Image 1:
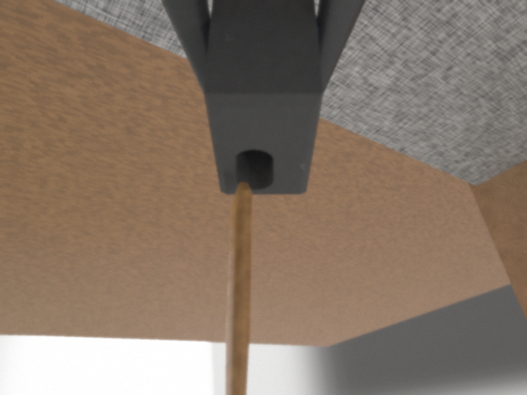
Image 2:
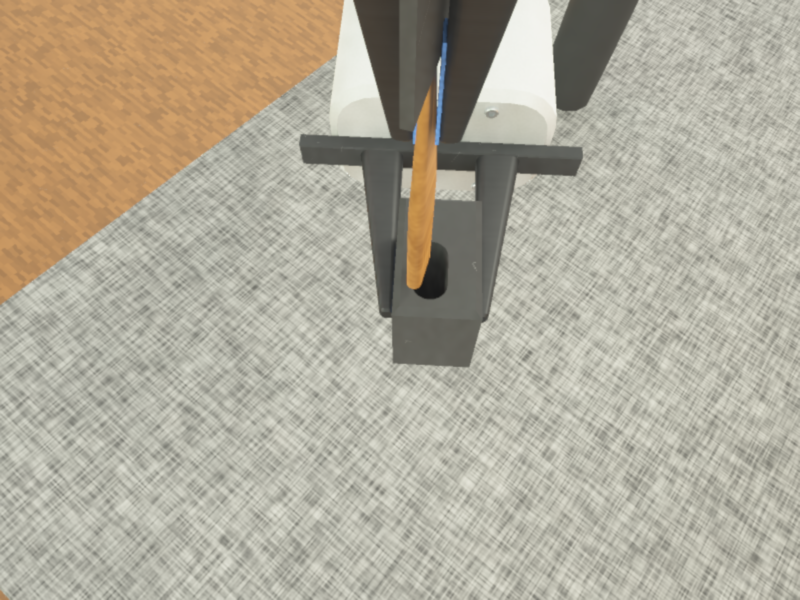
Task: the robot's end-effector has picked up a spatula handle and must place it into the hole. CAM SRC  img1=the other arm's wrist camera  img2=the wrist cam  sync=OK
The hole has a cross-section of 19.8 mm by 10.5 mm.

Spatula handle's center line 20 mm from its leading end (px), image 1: [239, 257]
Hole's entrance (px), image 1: [254, 171]
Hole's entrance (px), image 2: [430, 269]
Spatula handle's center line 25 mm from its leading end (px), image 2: [420, 228]

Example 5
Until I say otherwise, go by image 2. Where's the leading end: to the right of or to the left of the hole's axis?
Left

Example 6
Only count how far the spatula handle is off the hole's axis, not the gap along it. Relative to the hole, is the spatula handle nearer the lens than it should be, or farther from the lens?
Nearer

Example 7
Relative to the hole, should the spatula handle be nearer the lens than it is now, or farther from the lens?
Farther
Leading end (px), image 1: [241, 189]

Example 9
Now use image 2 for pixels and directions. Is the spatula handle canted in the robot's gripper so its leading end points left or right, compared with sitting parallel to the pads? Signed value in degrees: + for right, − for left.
0
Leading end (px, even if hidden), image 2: [418, 275]
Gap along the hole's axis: 3 mm

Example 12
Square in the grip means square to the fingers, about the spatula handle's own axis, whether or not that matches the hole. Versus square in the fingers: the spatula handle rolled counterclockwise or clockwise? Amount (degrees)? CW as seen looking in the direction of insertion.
13° clockwise
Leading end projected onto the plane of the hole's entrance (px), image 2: [417, 280]

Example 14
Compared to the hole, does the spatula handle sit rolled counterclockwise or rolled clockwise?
Clockwise

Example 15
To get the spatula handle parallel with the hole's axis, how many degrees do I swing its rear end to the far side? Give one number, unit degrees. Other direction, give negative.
1

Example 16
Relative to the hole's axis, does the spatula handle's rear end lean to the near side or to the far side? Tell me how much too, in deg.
1° to the near side
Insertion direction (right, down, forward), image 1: [0.00, -0.87, 0.50]
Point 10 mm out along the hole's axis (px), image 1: [254, 203]
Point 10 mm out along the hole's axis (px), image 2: [432, 252]
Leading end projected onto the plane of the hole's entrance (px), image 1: [241, 178]
